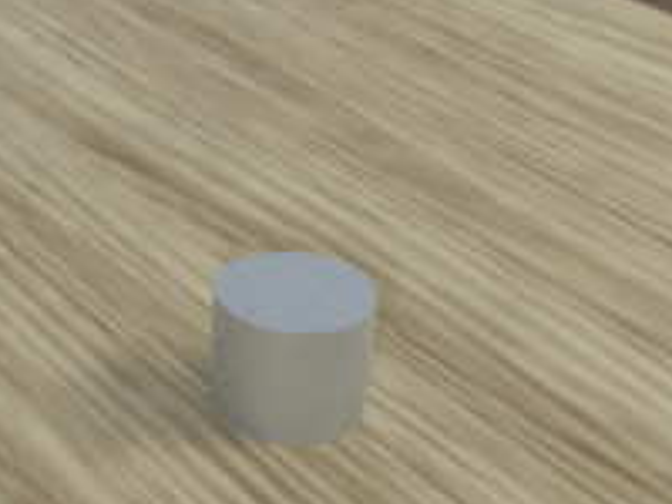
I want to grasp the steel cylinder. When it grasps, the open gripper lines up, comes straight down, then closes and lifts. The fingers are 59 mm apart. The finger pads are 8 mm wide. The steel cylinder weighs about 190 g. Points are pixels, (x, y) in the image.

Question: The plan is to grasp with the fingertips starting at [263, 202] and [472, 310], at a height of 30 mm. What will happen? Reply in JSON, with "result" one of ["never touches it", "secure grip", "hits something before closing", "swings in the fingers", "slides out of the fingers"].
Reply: {"result": "never touches it"}
